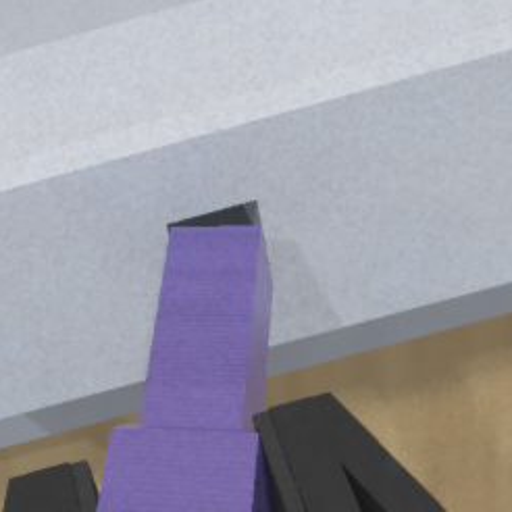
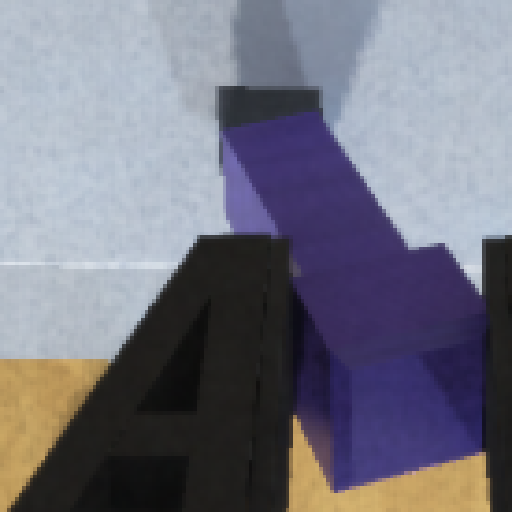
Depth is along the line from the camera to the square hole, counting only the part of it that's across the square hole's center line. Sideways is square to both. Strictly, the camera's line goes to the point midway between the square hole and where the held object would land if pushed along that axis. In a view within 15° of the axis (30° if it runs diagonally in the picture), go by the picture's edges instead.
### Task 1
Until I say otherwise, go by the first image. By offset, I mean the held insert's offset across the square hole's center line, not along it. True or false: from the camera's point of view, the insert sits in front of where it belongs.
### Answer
True

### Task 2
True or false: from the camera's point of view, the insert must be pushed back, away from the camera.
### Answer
True

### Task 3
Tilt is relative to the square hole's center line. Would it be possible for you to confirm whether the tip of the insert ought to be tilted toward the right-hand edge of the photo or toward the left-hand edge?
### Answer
It ought to be tilted toward the left-hand edge.

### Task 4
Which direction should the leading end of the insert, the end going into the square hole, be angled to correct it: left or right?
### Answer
left
